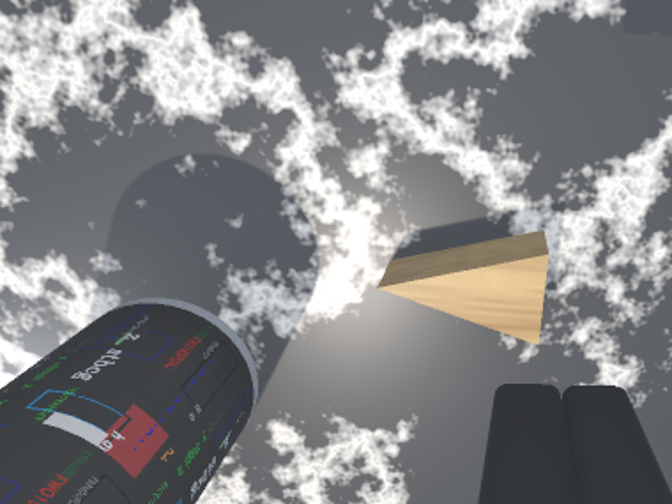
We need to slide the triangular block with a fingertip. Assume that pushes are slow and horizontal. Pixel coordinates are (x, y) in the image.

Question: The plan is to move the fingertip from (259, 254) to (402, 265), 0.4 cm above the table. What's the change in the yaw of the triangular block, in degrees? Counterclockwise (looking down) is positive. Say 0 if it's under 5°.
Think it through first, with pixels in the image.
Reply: In the image, it goes mostly right.
The center of mass is at (489, 281). Projected to the push's height, it's at (489, 272).
The push's line passes through the center of mass.
Pushing right, through the center of mass, slides it with almost no turn.
Answer: 0
